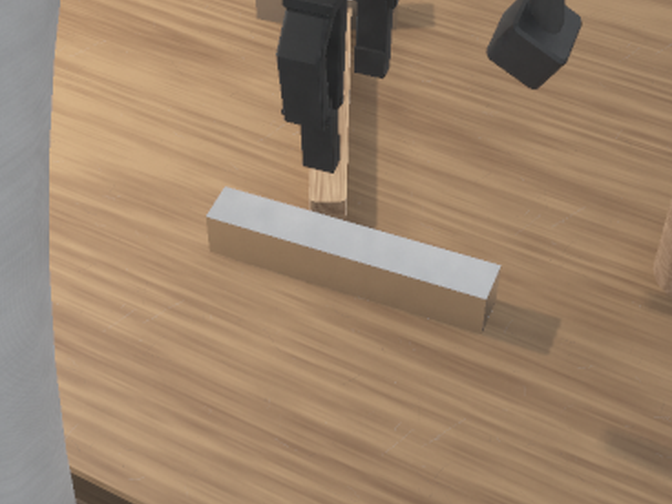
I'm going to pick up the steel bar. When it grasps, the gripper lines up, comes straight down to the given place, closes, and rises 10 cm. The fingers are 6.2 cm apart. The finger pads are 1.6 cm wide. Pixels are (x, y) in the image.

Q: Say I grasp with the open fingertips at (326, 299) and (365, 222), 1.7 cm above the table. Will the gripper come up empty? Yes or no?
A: No
